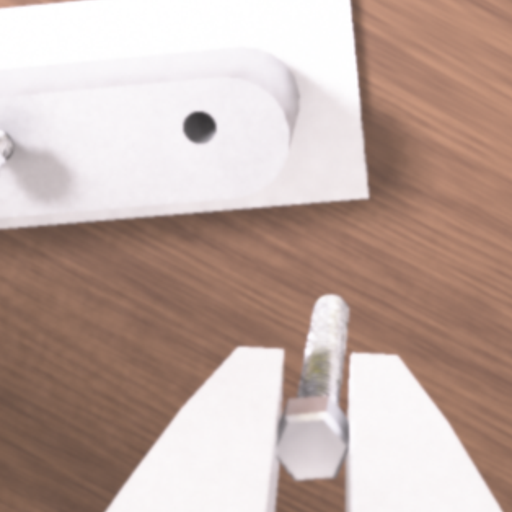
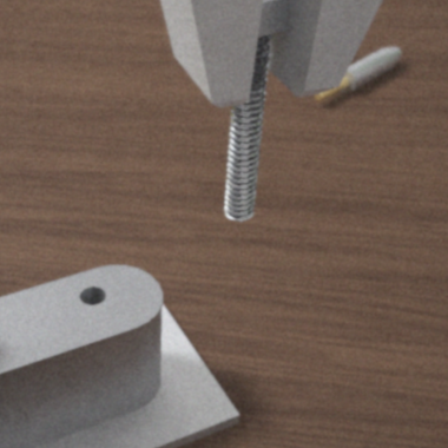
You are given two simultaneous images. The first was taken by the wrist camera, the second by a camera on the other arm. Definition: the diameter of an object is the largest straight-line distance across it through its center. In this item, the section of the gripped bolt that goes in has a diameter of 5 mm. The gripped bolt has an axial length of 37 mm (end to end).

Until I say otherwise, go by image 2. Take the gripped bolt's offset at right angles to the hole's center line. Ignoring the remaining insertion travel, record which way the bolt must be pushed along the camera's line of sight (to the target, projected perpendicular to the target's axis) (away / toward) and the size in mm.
Away, 9 mm
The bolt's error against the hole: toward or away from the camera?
Toward
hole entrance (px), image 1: (199, 127)
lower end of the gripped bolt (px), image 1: (331, 310)
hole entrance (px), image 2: (92, 295)
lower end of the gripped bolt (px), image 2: (238, 213)
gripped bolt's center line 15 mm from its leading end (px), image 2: (245, 136)
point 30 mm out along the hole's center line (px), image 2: (84, 177)
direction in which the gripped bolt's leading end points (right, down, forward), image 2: [0.07, 0.75, 0.66]
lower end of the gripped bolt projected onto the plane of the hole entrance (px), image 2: (225, 331)
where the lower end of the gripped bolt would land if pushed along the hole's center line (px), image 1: (337, 238)
